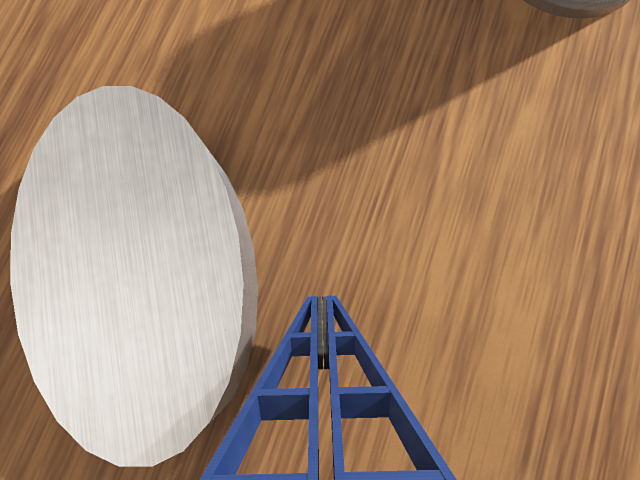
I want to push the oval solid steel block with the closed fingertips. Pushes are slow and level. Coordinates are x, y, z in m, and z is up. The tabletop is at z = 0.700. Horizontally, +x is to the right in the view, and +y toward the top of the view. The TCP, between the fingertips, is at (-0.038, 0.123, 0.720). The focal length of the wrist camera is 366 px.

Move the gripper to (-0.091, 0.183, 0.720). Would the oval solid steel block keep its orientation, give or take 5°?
No.
